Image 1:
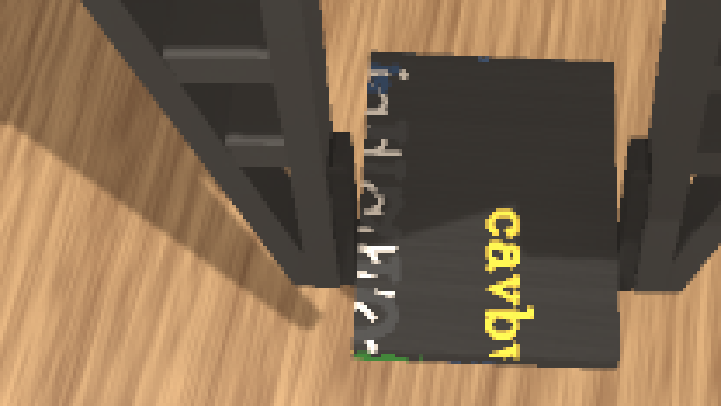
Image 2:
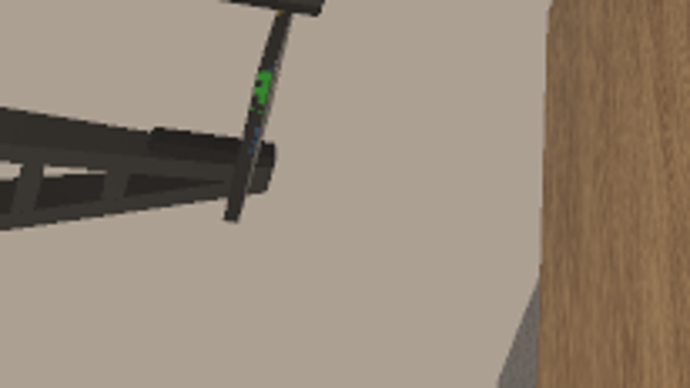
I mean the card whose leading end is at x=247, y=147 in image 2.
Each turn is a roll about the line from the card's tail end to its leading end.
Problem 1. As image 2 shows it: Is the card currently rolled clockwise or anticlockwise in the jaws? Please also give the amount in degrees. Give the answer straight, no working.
Anticlockwise, 3°
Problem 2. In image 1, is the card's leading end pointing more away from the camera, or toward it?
Away
